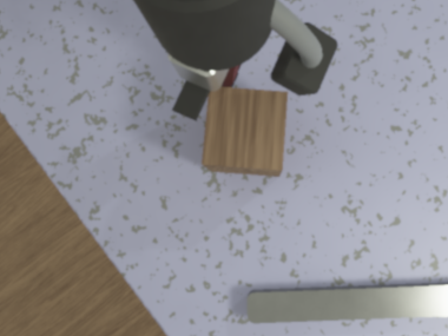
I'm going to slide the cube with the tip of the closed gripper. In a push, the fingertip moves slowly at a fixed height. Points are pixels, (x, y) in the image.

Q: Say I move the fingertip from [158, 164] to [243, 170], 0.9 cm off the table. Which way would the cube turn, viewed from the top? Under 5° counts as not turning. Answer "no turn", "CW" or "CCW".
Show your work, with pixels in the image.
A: In the image, it goes mostly right.
The center of mass is at [246, 134]. Projected to the push's height, it's at [247, 139].
The push's line passes below the center of mass.
Pushing right, below the center of mass, turns it counterclockwise.
Answer: CCW
